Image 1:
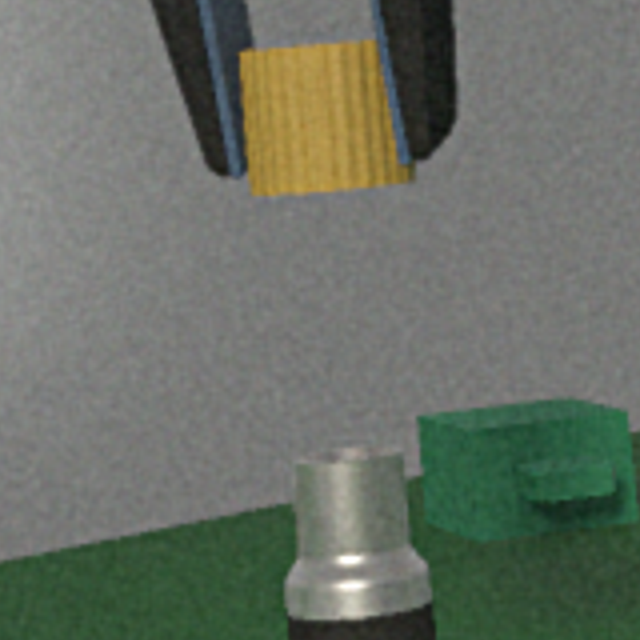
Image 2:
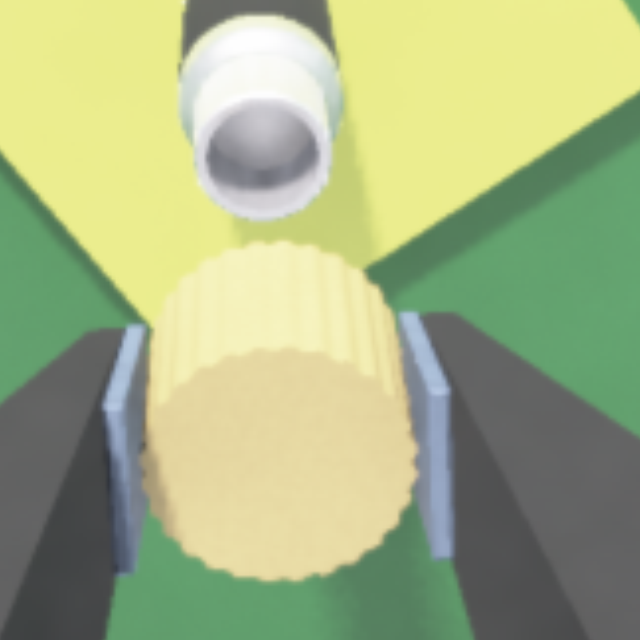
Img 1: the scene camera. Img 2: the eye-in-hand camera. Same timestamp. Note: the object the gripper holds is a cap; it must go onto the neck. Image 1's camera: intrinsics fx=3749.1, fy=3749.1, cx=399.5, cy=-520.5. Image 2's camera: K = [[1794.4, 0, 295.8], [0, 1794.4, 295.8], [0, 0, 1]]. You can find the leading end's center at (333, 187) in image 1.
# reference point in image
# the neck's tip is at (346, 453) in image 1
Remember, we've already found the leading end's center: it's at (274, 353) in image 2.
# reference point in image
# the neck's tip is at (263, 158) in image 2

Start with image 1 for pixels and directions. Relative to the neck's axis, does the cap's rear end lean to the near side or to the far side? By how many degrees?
far side, 0.1°
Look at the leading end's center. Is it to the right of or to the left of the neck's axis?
right
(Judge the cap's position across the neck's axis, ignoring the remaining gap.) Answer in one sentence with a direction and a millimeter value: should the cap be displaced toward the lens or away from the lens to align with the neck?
It should be displaced 4.0 mm toward the lens.
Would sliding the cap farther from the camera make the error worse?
Yes
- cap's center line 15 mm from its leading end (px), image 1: (322, 56)
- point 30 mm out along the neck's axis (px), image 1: (322, 184)
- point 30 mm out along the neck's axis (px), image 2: (269, 309)
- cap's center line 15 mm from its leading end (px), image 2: (278, 457)
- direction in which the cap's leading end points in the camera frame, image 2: [-0.03, -0.46, 0.89]
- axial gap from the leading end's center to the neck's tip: 29.4 mm
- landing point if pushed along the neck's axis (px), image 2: (267, 200)
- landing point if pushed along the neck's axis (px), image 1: (356, 448)
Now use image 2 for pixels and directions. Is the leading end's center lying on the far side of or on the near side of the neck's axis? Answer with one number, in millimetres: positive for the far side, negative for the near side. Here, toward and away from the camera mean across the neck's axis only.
4.2
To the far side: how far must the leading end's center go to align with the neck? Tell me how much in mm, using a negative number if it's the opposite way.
-4.2
